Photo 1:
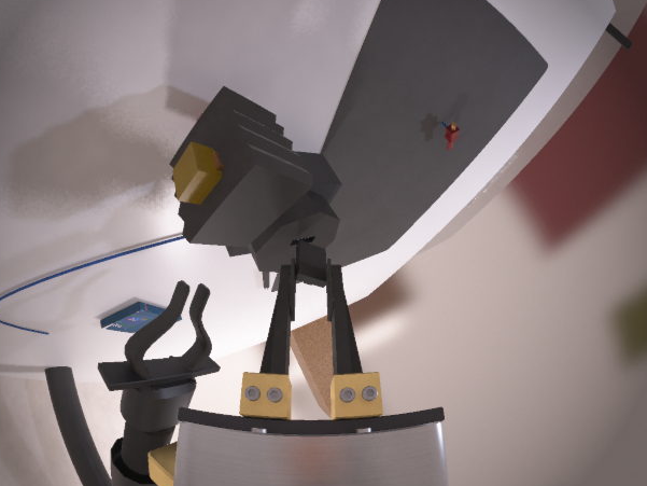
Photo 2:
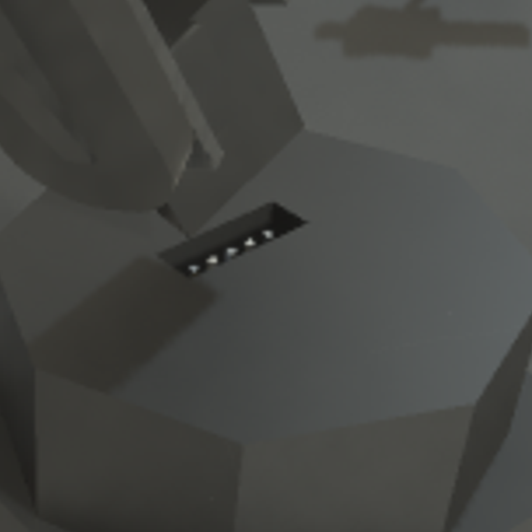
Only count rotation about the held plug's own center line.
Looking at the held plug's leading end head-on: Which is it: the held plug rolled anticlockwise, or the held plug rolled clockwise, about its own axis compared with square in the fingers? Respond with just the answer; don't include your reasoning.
anticlockwise

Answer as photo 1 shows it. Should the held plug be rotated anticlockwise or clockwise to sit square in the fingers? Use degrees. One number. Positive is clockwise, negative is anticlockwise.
-28

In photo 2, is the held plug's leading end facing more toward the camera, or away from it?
away

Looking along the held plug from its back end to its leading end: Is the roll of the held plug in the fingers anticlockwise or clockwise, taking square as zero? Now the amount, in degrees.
clockwise, 28°

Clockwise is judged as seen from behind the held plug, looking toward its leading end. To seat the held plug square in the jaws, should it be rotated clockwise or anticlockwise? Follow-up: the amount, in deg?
anticlockwise, 28°
